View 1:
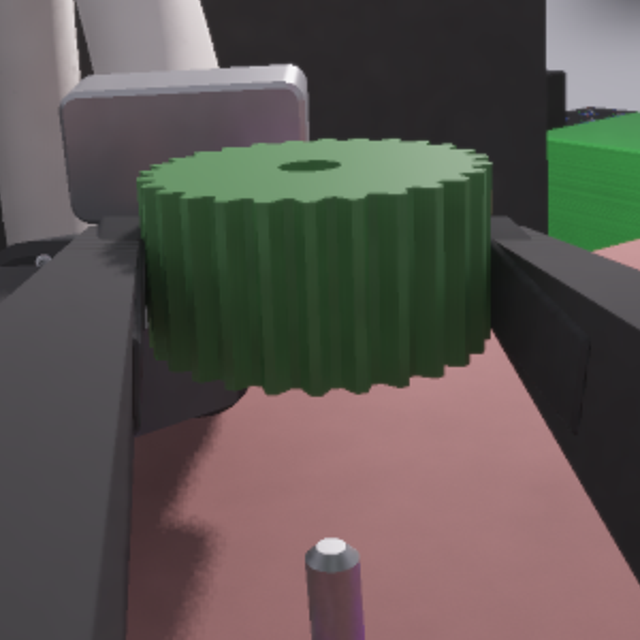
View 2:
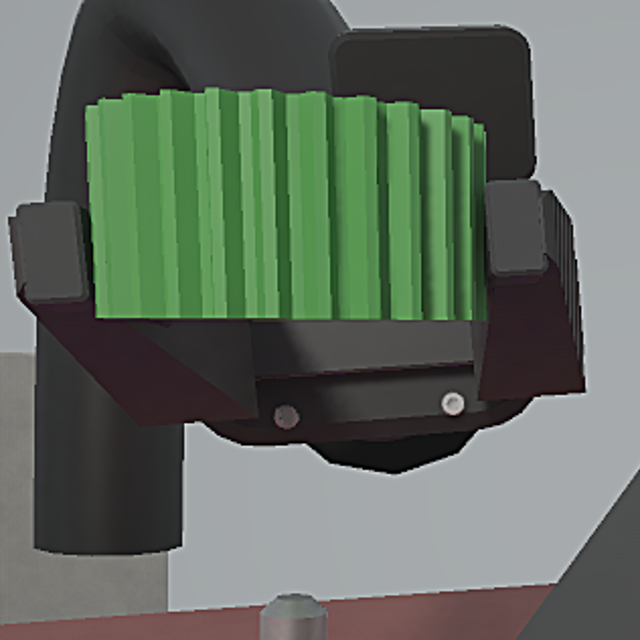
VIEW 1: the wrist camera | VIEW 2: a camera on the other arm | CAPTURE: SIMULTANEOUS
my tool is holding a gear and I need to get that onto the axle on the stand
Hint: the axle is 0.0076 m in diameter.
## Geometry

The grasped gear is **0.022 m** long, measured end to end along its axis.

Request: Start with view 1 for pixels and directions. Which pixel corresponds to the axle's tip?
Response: (331, 546)
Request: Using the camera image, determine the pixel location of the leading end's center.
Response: (315, 332)
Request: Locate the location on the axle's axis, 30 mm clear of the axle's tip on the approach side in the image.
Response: (315, 343)
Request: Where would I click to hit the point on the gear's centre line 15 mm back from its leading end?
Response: (311, 219)
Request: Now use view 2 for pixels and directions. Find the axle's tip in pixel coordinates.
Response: (294, 597)
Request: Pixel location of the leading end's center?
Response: (299, 319)
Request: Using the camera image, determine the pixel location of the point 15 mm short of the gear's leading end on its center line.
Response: (295, 186)
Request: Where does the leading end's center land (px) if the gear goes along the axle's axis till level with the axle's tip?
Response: (296, 594)
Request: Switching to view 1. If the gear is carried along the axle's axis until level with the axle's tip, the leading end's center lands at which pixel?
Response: (332, 552)
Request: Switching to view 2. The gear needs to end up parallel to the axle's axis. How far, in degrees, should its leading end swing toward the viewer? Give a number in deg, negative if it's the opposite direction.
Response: 1
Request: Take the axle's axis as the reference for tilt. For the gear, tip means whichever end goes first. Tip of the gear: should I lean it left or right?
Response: Left.
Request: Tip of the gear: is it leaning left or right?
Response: Right.
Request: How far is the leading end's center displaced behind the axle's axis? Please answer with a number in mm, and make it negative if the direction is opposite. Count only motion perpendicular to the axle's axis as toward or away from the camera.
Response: 2
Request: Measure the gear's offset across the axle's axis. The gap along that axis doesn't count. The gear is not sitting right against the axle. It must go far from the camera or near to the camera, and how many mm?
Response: Near to the camera, by 2 mm.
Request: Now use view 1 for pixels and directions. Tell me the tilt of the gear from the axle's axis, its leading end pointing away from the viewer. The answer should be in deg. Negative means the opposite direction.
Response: -1
